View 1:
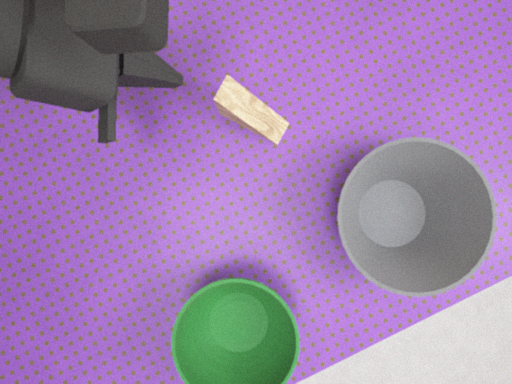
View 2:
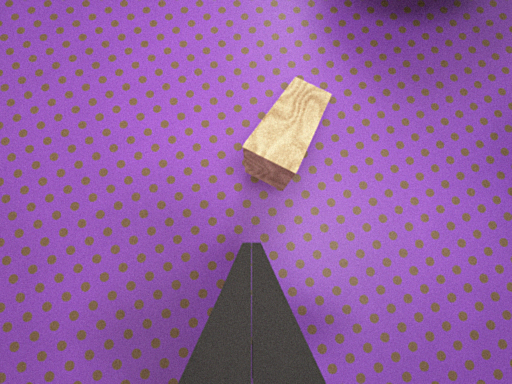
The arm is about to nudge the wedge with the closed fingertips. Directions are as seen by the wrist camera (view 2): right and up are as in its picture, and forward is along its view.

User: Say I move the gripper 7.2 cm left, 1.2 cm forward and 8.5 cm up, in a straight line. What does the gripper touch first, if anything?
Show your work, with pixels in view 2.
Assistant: Path of the gripper's tip: [251, 252] to [101, 68]
Height above the table: 3.5 cm to 3.5 cm
Nothing is in the way.
Answer: Nothing

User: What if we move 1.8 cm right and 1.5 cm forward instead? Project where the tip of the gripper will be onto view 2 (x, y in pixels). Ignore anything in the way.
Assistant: [288, 245]

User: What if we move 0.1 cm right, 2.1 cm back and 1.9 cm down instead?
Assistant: [252, 322]

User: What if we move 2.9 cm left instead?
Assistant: [183, 252]

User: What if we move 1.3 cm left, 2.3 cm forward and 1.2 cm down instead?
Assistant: [226, 265]

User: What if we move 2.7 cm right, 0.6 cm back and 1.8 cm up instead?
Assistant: [318, 211]

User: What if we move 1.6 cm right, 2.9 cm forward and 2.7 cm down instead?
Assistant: [281, 290]
